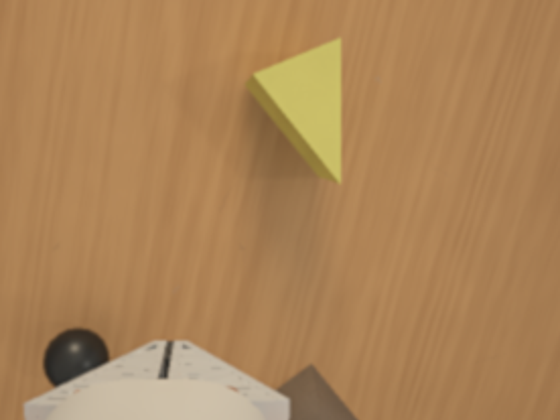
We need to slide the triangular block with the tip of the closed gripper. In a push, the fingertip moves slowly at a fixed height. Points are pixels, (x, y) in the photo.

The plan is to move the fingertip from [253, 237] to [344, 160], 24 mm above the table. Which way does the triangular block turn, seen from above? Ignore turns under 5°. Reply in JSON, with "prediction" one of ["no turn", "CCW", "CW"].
{"prediction": "CCW"}
